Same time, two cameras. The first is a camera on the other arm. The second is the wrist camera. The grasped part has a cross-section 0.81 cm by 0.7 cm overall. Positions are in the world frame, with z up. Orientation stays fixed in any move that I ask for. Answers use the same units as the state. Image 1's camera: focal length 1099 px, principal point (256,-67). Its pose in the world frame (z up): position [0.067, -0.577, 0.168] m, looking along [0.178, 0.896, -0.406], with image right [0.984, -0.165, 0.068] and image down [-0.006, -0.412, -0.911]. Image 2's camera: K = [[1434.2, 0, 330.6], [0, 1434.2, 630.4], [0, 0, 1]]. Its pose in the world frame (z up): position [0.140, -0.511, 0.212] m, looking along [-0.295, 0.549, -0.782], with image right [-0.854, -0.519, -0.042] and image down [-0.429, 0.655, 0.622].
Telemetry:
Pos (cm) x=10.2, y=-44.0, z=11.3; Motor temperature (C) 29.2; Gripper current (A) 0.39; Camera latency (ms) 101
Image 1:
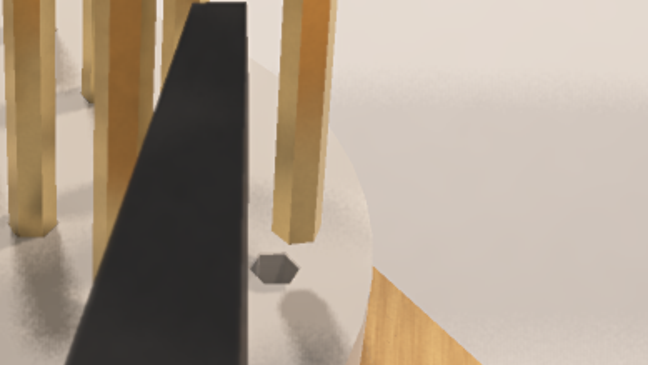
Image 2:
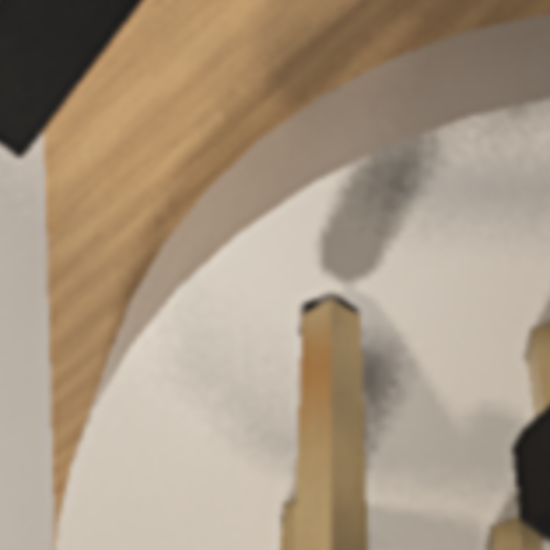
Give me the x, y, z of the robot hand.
x=10.2, y=-44.0, z=11.3
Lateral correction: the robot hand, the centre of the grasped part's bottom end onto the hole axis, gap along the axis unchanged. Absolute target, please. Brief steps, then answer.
Now at x=10.2, y=-44.0, z=11.3
Move by x=-0.2, y=0.4, z=0.0
x: 10.2 - 0.2 = 10.0
y: -44.0 + 0.4 = -43.6
z: 11.3 + 0.0 = 11.3
Answer: x=10.0, y=-43.6, z=11.3
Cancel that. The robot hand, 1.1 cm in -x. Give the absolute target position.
x=9.1, y=-44.0, z=11.3
